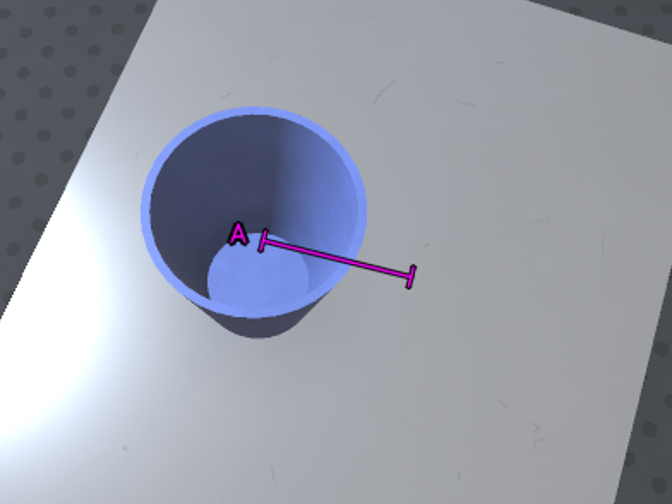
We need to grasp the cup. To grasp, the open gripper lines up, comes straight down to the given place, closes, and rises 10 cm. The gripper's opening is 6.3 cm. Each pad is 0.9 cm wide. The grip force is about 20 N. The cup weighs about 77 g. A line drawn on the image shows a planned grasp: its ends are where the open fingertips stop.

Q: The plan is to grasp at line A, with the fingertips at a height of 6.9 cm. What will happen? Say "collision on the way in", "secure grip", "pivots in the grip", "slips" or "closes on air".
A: secure grip
